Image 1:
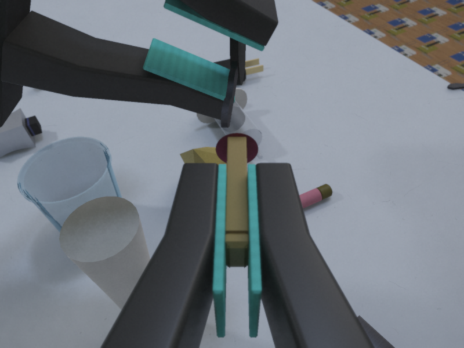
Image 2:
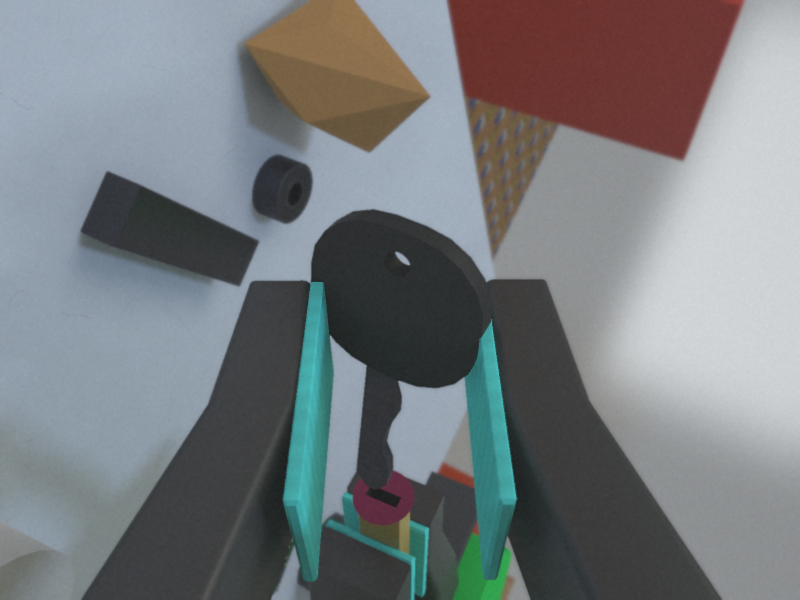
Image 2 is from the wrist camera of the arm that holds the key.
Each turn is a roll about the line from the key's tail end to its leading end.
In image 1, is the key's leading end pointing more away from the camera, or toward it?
toward
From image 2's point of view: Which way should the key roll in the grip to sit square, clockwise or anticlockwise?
anticlockwise
